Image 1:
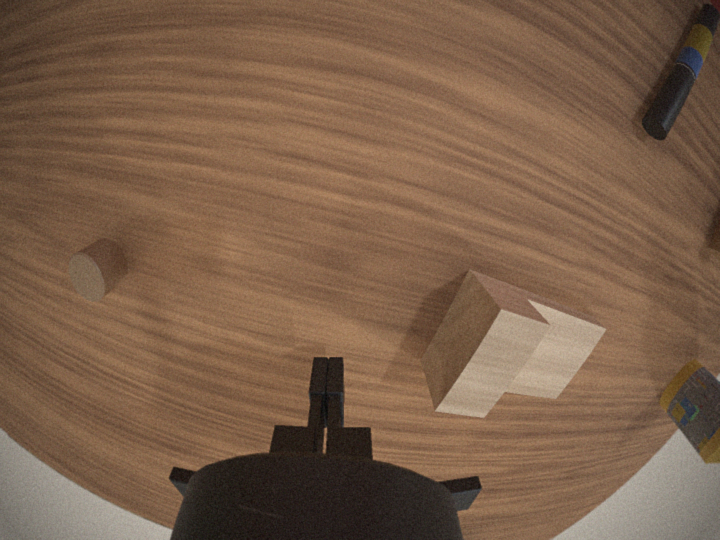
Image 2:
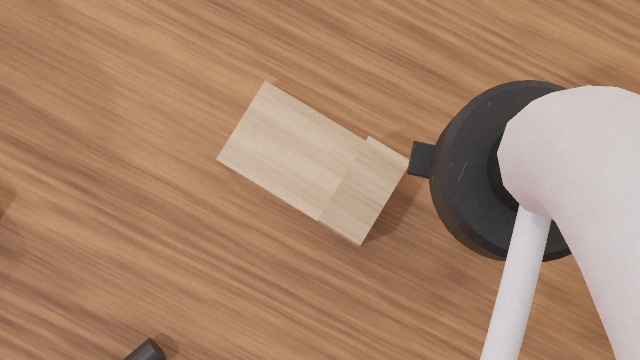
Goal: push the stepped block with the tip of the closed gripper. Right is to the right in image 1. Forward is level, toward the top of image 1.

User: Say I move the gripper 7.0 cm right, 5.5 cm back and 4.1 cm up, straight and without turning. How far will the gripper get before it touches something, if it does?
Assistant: All the way
